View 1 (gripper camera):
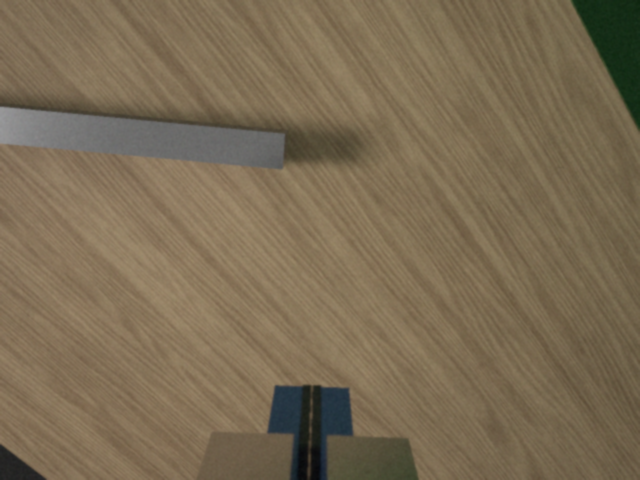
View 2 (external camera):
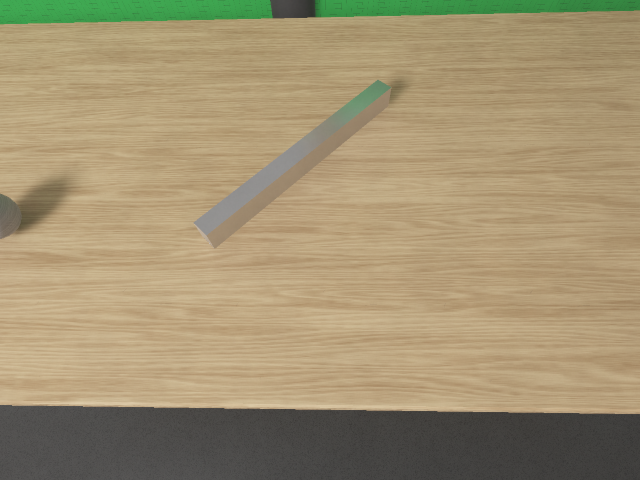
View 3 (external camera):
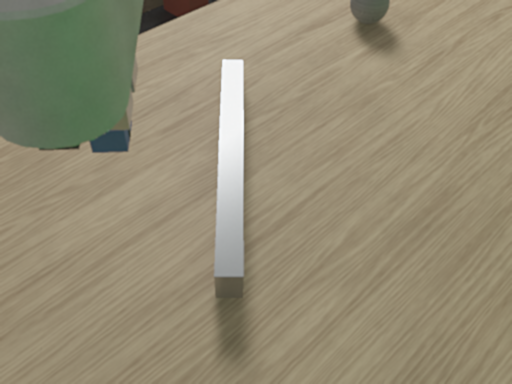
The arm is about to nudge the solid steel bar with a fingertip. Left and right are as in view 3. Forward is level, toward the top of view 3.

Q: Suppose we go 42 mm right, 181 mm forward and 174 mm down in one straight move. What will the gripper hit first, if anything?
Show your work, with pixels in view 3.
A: Path of the gripper's tip: (113, 139) to (227, 153)
Height above the table: 170 mm to -4 mm
After 211 mm, a finger hits the solid steel bar at (226, 152).
Answer: The solid steel bar
